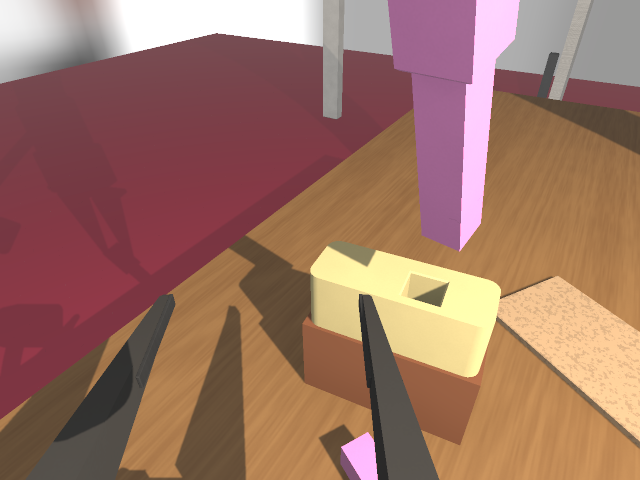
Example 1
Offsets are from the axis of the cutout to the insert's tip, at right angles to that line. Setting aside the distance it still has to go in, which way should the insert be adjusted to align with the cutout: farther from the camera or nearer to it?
Farther

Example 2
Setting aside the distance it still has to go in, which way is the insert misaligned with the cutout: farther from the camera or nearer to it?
Nearer

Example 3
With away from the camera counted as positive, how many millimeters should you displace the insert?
16.1 mm

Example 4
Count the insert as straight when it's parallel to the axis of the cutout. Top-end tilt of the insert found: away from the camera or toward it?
The top end is tilted 17° toward the camera.

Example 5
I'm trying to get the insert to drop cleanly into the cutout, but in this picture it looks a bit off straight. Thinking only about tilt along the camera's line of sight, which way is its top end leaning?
Toward the camera

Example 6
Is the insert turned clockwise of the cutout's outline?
Yes.

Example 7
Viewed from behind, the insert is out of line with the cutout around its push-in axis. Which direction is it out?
Clockwise

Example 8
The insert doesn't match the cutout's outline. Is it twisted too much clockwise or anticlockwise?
clockwise

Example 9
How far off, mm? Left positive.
-6.1 mm

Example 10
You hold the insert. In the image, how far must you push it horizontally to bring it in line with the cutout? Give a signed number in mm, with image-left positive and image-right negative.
+6.1 mm

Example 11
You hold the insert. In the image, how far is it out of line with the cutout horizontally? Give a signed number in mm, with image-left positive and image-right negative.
-6.1 mm

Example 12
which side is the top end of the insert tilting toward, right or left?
left

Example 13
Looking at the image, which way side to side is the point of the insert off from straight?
Right
